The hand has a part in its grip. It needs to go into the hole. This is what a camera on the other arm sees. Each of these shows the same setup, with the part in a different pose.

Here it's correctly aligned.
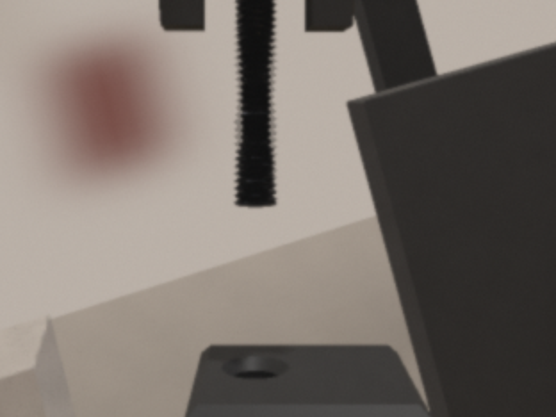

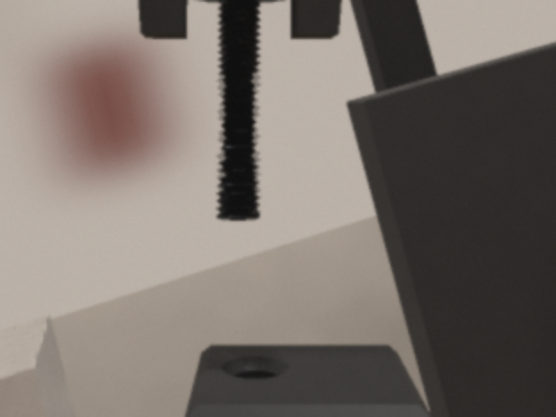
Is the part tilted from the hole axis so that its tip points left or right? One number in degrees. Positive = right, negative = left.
0

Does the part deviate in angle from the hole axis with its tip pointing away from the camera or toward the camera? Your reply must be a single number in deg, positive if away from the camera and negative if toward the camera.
-1

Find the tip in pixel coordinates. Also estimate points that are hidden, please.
(238, 218)

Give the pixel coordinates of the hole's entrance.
(255, 367)

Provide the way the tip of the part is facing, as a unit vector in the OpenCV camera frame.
[0.00, 0.99, -0.12]

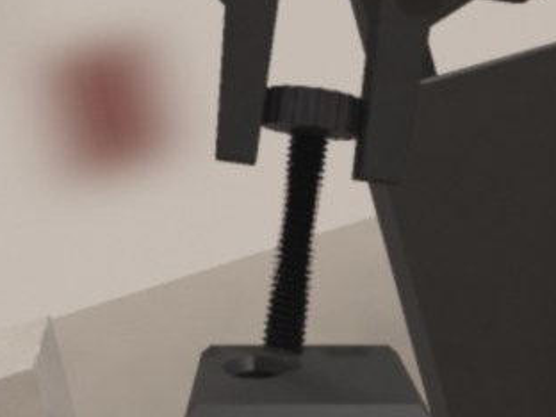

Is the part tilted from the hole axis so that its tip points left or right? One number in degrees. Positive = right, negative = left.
-8

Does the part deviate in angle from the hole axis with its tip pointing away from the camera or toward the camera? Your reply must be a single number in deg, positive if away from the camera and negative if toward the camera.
-9

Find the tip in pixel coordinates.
(282, 351)

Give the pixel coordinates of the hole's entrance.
(255, 367)

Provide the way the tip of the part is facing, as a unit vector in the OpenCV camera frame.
[-0.14, 0.96, -0.24]

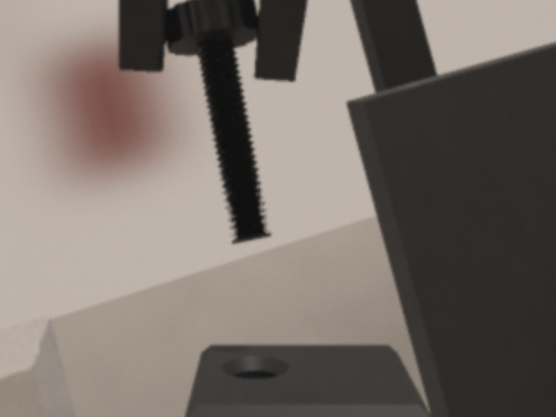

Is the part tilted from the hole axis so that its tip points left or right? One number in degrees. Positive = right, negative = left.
11

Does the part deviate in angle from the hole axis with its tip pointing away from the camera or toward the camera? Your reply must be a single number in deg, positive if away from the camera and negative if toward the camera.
-10

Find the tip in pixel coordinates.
(251, 240)

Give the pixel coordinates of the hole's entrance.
(255, 367)

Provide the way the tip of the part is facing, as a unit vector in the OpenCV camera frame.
[0.19, 0.95, -0.26]

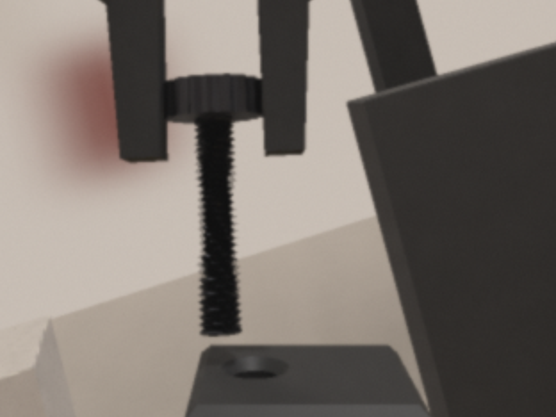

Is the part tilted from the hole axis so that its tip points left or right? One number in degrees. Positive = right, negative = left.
2

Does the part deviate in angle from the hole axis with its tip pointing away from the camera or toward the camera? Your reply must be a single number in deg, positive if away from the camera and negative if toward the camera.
-8

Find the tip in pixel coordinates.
(220, 333)

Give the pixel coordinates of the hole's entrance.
(255, 367)

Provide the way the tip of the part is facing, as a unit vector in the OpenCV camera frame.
[0.05, 0.97, -0.23]

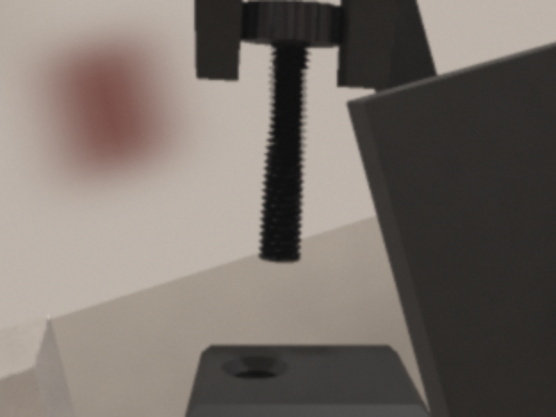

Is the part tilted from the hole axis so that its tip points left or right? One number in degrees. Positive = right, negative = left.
-3

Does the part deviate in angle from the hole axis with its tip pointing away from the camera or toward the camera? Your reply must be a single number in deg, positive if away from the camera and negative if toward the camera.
0

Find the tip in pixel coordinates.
(279, 258)

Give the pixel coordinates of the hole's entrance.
(255, 367)

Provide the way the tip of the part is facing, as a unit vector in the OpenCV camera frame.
[-0.06, 0.99, -0.09]

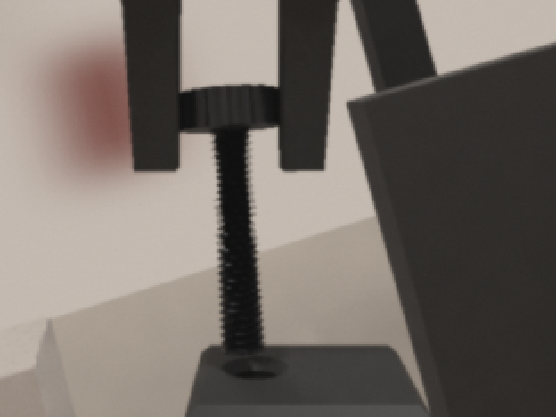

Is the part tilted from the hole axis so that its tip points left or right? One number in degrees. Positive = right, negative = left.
4

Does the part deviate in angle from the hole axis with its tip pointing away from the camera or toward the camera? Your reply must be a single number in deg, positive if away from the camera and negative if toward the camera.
-6

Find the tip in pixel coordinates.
(243, 351)

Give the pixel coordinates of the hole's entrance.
(255, 367)

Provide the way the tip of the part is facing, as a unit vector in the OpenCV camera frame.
[0.07, 0.98, -0.20]

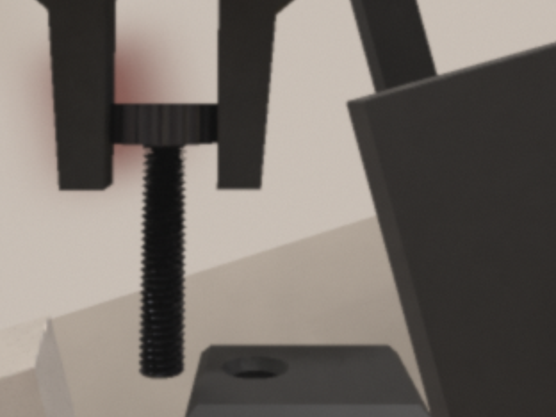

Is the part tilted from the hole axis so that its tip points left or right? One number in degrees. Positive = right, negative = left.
0

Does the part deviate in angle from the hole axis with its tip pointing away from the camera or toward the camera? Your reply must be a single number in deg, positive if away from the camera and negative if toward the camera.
0

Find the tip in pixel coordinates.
(161, 371)

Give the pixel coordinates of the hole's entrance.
(255, 367)

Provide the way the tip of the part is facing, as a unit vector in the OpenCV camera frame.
[0.00, 1.00, -0.10]
